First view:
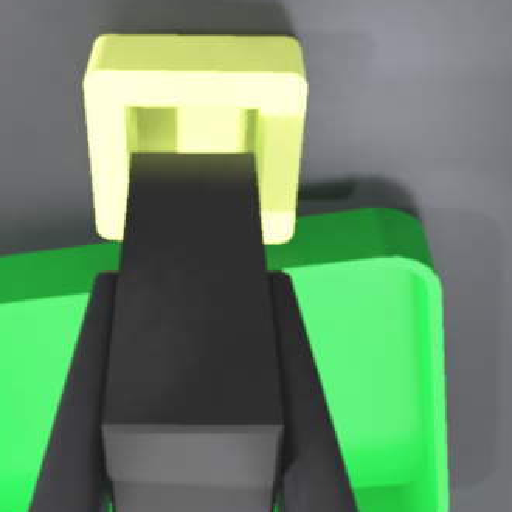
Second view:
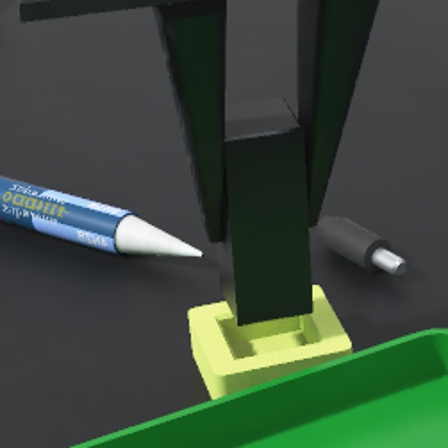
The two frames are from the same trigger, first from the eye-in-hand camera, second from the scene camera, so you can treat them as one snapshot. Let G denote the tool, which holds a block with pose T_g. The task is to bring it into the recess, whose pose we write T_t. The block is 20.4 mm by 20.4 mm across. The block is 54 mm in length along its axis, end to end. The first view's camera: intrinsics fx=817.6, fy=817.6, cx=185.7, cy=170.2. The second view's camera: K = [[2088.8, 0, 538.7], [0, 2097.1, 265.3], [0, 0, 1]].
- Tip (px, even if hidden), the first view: (192,197)
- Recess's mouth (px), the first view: (194,162)
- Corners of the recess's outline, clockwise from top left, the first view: (129,109), (260,111), (254,212), (135,209)
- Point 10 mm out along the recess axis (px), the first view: (193,197)
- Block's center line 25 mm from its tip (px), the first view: (192,303)
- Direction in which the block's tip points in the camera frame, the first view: [0.01, -0.60, 0.80]
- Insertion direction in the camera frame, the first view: [0.04, -0.60, 0.80]
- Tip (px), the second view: (266,303)
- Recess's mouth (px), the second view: (268,328)
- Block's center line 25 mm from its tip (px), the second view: (261,219)
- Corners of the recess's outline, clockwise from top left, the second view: (218,316), (298,300), (319,340), (237,357)
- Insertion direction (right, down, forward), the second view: [0.02, 0.87, 0.49]
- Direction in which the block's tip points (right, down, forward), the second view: [-0.01, 0.88, 0.48]
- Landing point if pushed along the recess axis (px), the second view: (269,330)
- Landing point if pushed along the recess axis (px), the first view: (194,168)
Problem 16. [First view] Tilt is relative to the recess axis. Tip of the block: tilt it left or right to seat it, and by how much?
Right by 2°
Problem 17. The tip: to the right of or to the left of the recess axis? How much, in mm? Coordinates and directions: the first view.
0.0 mm
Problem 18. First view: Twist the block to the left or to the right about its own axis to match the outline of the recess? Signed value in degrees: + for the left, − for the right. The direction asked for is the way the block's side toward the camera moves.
0
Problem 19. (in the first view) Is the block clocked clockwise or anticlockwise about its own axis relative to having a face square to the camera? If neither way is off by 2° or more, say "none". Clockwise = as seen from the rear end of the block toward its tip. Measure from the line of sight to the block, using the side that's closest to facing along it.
none
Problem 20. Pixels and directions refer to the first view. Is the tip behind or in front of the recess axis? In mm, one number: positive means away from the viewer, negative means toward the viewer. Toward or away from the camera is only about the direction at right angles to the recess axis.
+1.2
